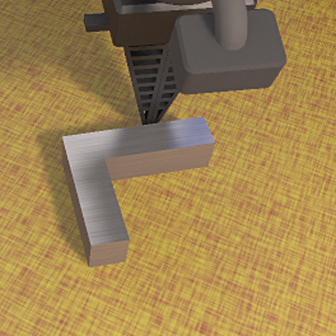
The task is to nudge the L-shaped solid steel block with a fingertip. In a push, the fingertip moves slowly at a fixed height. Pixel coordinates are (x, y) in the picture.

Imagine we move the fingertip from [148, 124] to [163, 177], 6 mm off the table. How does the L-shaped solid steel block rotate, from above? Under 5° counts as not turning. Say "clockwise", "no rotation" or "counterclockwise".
clockwise
